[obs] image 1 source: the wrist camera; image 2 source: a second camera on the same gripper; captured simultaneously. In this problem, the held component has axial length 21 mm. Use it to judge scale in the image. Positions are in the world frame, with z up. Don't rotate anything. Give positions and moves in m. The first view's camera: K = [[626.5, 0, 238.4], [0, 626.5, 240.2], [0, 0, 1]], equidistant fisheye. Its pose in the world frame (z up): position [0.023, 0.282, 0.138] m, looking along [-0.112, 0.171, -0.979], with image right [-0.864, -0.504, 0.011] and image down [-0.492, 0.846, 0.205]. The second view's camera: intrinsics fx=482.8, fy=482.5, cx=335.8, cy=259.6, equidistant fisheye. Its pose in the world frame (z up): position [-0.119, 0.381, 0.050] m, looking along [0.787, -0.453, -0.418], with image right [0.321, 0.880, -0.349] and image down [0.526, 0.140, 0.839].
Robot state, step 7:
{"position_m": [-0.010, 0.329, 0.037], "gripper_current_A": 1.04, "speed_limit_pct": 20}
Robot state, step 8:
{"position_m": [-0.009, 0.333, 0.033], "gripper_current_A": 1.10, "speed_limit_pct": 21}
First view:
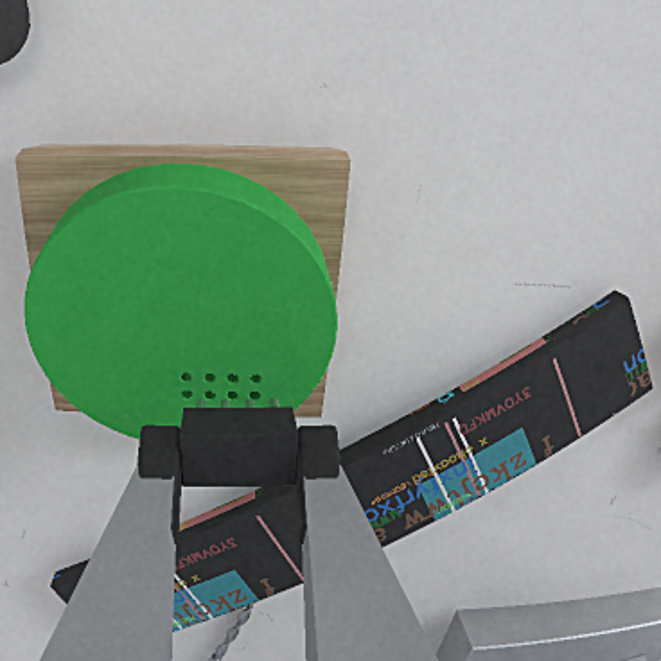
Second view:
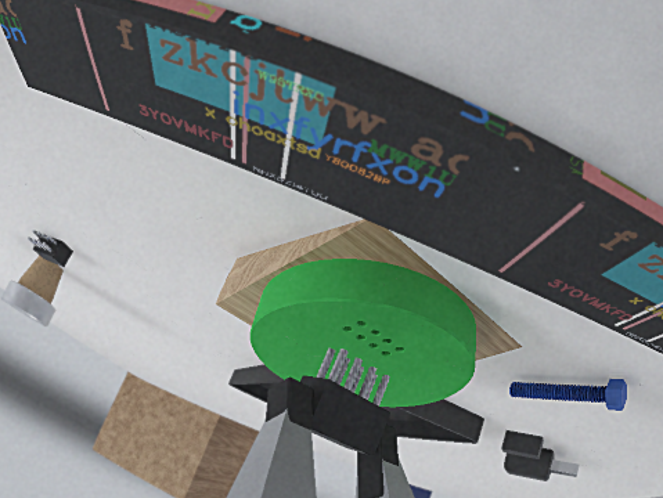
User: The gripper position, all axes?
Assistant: [-0.009, 0.333, 0.033]

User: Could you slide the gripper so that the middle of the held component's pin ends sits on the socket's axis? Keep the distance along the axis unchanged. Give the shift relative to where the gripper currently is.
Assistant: [0.003, 0.002, 0.000]

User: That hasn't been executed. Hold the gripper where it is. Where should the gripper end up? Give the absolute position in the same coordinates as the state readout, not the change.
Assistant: [-0.009, 0.333, 0.033]
